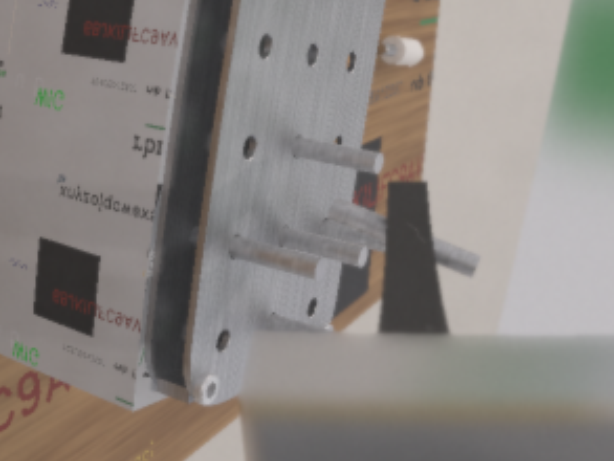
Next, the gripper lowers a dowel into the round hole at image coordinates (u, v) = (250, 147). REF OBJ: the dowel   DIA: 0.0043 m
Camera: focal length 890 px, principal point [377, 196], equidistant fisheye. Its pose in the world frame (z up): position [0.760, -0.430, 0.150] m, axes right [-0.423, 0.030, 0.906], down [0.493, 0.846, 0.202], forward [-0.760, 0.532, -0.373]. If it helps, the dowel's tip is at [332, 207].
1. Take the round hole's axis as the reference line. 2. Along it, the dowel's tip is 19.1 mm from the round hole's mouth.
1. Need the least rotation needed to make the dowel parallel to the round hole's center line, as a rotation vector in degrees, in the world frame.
[17, 7, 0]
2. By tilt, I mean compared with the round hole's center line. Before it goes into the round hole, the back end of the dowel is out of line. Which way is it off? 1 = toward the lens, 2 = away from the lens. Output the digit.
2
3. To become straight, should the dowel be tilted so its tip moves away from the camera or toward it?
It should be tilted so its tip moves away from the camera.
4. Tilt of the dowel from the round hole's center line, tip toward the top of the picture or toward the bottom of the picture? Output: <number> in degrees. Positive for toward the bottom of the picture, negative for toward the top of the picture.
-10
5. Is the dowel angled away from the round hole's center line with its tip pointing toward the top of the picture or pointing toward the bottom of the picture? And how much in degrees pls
up, 10°
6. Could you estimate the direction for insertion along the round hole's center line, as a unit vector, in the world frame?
[0.00, 0.00, -1.00]
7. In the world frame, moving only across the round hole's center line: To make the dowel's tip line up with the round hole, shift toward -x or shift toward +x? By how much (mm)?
-x, 3.9 mm
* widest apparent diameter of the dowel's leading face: 24 px
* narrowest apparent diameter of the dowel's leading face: 4 px
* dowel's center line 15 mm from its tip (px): [409, 239]
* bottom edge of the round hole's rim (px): [247, 159]
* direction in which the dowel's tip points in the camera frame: [-0.92, -0.38, 0.12]
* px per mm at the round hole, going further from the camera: 2.7
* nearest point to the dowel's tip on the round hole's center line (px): [340, 166]
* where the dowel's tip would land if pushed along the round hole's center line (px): [242, 186]
